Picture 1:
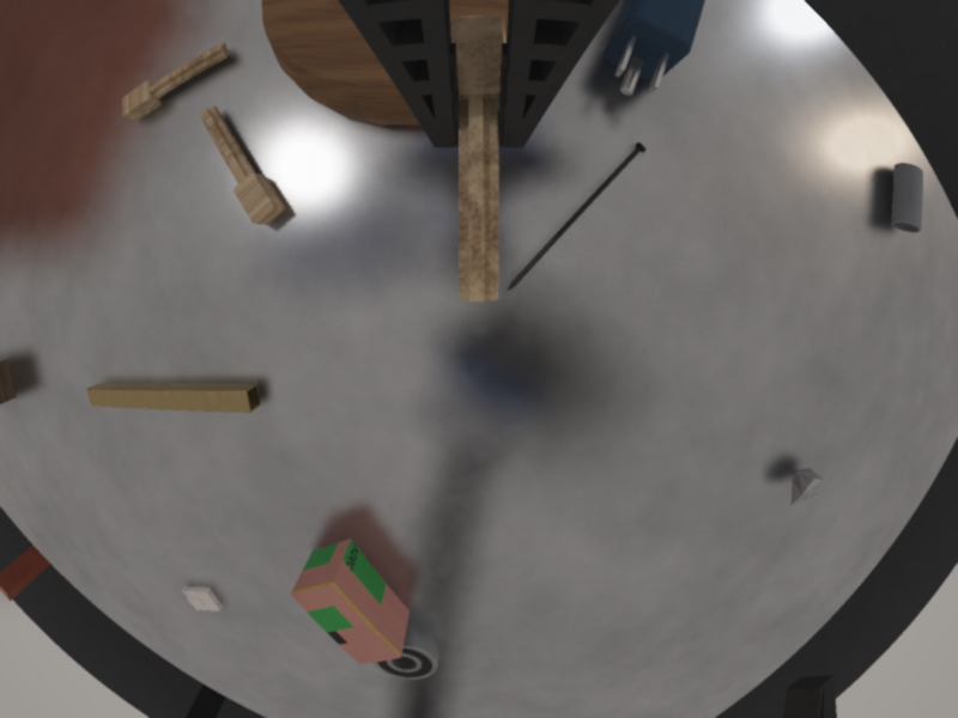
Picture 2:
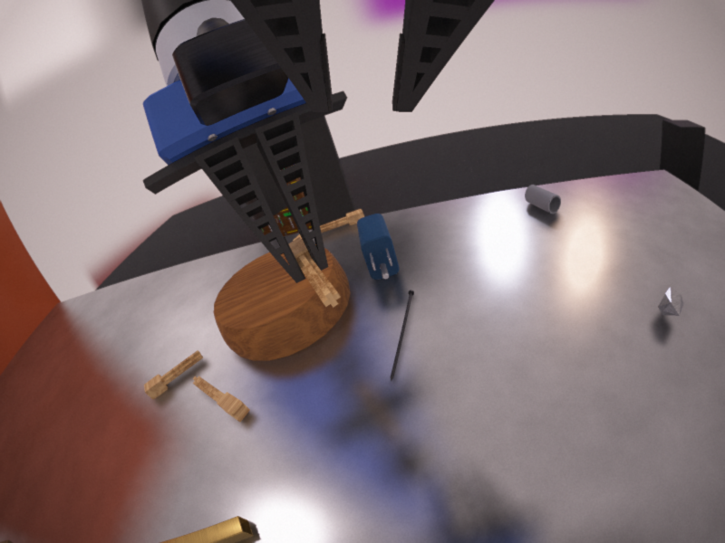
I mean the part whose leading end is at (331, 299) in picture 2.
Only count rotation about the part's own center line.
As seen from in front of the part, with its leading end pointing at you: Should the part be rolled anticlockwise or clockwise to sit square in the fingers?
Clockwise

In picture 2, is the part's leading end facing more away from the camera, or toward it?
Toward
